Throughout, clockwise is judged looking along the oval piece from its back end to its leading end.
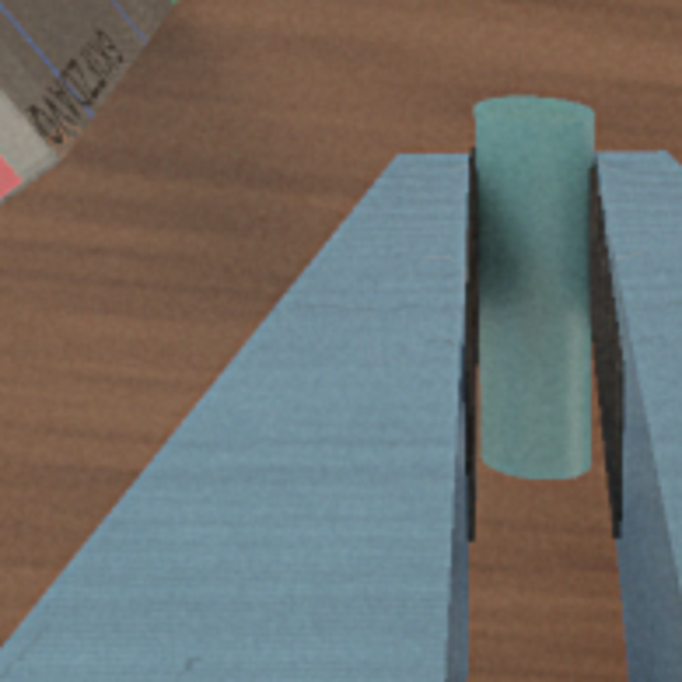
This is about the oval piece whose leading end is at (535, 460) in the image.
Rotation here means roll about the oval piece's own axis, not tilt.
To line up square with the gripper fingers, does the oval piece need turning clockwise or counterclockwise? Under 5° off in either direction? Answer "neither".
counterclockwise
